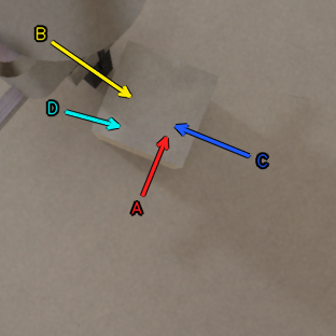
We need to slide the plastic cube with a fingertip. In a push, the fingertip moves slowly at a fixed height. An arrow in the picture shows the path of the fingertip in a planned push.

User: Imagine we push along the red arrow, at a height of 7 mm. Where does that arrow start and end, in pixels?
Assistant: From (142, 194) to (165, 138)

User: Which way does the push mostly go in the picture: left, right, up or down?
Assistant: up

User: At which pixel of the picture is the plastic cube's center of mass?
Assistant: (152, 110)

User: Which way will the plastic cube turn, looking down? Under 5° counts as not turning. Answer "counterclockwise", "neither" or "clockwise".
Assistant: counterclockwise
